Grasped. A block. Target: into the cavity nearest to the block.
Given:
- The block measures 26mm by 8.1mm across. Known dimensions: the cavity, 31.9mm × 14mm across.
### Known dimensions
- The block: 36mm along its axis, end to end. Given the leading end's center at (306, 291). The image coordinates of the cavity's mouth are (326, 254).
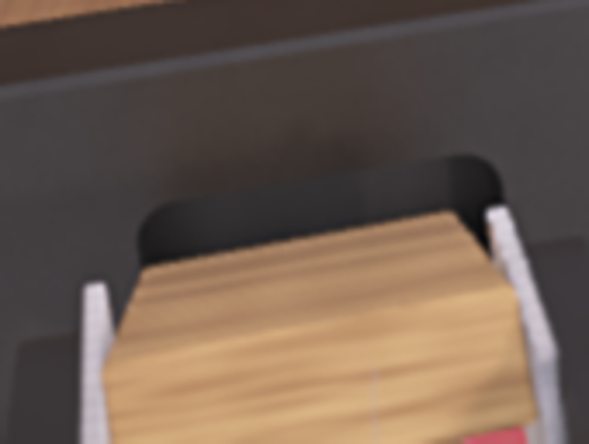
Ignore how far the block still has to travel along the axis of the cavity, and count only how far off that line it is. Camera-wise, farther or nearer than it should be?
Nearer

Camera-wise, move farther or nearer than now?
Farther

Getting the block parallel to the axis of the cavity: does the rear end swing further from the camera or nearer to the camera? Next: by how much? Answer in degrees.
further, 19°

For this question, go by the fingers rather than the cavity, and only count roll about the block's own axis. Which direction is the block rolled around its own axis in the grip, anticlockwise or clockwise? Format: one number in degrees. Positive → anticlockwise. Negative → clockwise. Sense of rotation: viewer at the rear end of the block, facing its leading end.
0

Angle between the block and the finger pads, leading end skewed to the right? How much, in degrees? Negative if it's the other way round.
0

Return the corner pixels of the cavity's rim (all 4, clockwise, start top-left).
(131, 208), (498, 147), (517, 299), (154, 361)

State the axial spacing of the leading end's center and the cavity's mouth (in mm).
7.9 mm

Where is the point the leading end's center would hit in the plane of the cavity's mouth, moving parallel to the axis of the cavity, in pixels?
(299, 246)

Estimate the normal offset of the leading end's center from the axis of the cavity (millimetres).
2.5 mm
